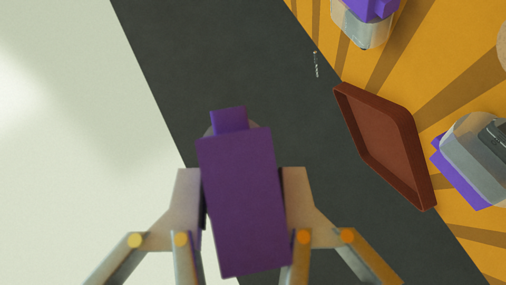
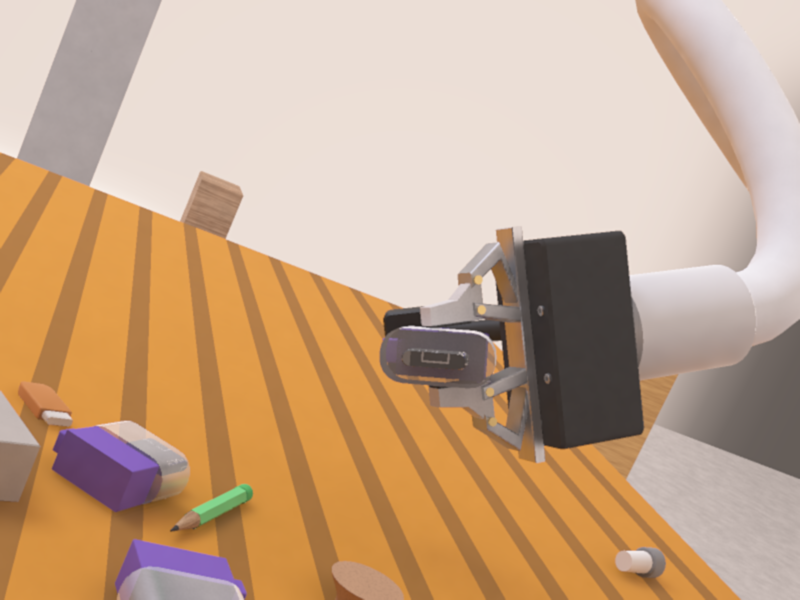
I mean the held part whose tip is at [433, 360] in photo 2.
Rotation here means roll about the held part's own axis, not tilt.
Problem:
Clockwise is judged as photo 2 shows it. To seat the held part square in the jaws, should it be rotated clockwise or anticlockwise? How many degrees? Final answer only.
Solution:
10 deg anticlockwise
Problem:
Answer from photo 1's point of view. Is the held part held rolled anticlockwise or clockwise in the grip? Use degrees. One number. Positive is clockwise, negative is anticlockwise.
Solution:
-10
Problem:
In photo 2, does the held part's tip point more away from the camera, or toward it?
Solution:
toward
